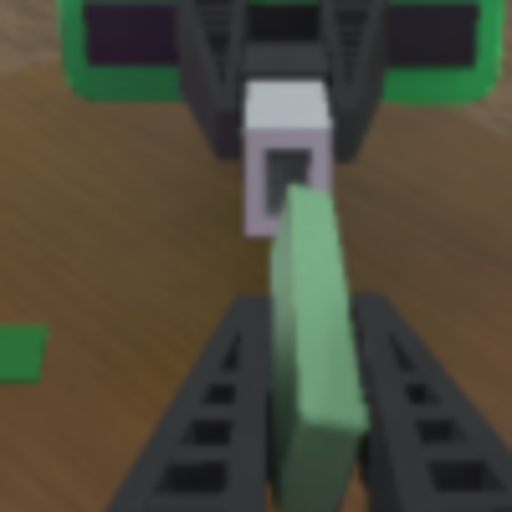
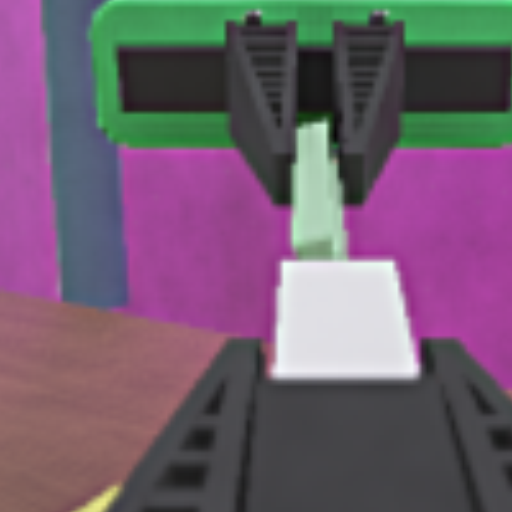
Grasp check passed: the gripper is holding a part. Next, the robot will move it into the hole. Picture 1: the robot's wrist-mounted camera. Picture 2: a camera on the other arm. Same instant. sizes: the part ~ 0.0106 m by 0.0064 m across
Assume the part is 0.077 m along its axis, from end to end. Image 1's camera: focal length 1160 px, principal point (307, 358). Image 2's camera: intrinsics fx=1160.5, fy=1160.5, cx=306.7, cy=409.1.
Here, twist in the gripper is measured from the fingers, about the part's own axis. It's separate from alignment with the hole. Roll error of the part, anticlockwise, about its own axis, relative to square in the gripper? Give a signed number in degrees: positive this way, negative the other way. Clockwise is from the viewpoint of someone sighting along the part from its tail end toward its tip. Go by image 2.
-15

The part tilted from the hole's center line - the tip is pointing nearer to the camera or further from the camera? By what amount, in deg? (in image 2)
further, 1 deg

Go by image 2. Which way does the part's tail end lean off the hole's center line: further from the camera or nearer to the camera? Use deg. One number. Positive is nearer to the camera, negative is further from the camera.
1

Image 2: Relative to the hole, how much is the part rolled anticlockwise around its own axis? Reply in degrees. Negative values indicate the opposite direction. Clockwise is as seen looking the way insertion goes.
-15
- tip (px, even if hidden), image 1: (301, 220)
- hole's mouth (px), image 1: (287, 183)
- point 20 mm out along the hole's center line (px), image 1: (289, 220)
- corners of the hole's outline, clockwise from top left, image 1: (264, 148), (311, 148), (310, 217), (264, 217)
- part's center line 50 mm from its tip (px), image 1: (310, 352)
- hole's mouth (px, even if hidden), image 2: (337, 329)
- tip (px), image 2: (321, 271)
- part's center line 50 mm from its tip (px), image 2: (318, 182)
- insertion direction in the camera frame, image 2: [0.00, 0.43, -0.90]
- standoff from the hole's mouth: 22.4 mm
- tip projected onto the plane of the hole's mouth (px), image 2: (323, 324)
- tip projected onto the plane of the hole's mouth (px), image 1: (298, 179)
